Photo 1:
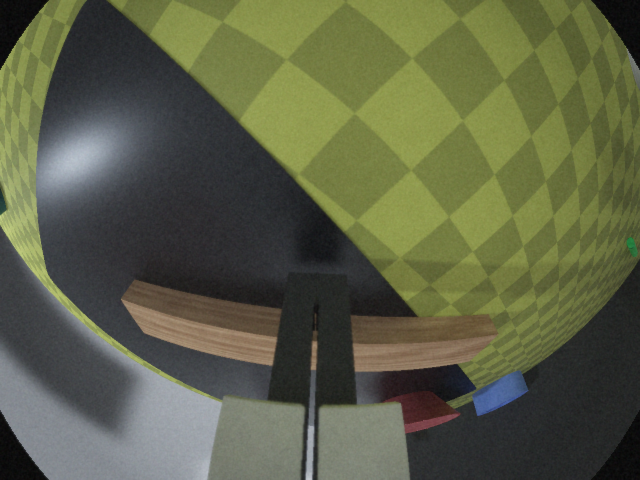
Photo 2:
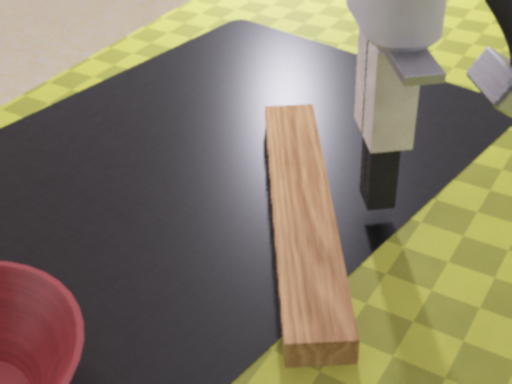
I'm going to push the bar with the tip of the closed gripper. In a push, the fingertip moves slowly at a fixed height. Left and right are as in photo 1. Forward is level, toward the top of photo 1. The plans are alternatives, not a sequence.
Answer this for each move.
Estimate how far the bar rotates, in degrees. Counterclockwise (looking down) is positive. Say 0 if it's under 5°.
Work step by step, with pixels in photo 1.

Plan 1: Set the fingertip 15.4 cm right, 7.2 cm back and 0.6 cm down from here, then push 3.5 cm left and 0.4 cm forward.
Center of mass: (314, 343)
Path: (496, 331) to (468, 335)
The line of the push goes through the center of mass.
That leaves almost no lever to turn it.
Answer: 0

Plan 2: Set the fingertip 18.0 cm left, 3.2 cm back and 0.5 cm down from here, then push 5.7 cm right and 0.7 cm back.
Center of mass: (314, 343)
Path: (105, 291) to (150, 307)
The line of the push goes through the center of mass.
That leaves almost no lever to turn it.
Answer: 0

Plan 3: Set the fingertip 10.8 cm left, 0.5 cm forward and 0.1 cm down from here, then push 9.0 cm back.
Center of mass: (314, 343)
Path: (132, 266) to (188, 348)
Looking along the push, its line passes 10.6 cm right of the center of mass.
Pushing on the right turns it counterclockwise.
Answer: 25

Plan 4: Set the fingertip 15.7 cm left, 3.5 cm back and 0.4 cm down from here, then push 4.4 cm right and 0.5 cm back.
Center of mass: (314, 343)
Path: (120, 298) to (159, 311)
The line of the push goes through the center of mass.
That leaves almost no lever to turn it.
Answer: 0
